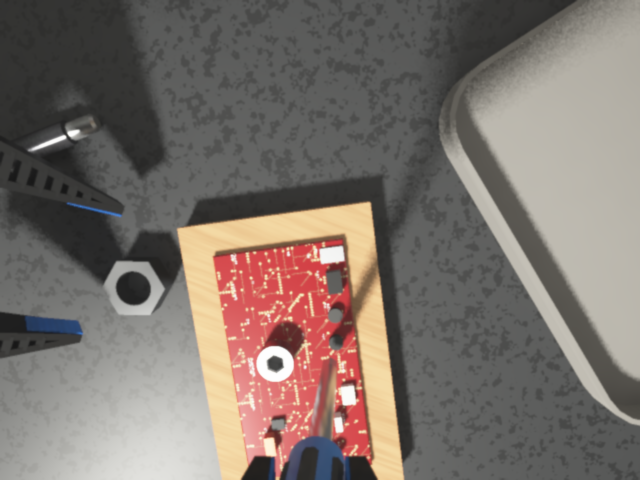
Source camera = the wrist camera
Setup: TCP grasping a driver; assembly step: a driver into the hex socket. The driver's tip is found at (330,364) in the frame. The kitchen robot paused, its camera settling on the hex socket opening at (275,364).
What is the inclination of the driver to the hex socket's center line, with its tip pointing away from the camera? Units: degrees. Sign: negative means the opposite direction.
5
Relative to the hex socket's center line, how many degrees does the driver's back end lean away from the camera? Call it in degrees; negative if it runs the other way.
-5
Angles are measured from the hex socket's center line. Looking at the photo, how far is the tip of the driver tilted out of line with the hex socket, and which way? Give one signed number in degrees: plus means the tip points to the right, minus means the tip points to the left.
4°
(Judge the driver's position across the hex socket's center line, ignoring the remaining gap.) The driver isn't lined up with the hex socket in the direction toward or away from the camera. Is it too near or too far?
Too near
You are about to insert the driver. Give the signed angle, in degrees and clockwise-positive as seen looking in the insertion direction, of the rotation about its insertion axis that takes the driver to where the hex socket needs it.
-8°
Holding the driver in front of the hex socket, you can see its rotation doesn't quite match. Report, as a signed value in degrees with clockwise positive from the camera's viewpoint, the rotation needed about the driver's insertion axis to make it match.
-8 degrees
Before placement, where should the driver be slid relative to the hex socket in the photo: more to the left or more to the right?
It should be slid more to the left.
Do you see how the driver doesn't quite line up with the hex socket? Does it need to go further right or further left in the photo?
It needs to go further left.
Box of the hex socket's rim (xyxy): [267, 356, 283, 371]
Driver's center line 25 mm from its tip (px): (327,385)
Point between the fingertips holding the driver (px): (310,477)
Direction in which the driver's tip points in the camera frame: [0.07, -0.04, 1.00]
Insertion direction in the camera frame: [0.00, -0.13, 0.99]
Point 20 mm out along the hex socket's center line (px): (270,384)
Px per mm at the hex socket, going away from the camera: 2.1
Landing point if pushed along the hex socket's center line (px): (329,362)
